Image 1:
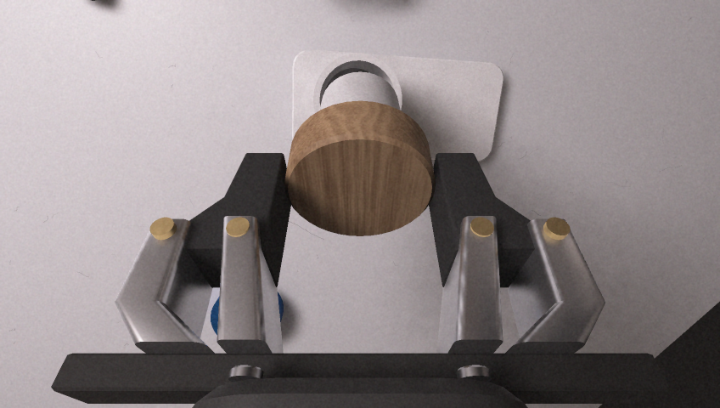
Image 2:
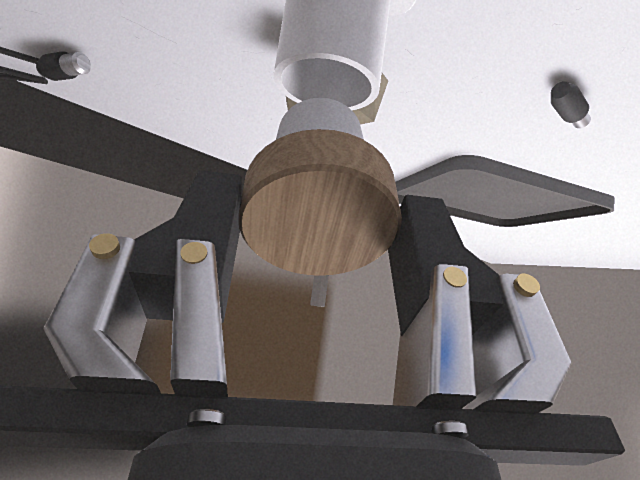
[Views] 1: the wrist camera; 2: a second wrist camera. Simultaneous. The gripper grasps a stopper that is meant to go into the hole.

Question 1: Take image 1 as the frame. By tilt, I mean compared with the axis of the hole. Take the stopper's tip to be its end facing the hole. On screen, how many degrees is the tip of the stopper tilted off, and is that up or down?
33.0°, up

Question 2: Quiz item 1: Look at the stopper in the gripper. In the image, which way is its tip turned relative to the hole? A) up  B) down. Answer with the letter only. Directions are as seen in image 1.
A

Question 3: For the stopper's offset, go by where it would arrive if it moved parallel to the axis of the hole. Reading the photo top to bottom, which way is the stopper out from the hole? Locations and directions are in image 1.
Toward the bottom

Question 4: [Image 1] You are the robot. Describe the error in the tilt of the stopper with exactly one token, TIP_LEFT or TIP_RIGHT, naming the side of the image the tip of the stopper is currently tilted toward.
TIP_RIGHT

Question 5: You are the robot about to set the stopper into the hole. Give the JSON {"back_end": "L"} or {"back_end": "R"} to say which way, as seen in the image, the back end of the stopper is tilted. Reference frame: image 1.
{"back_end": "L"}
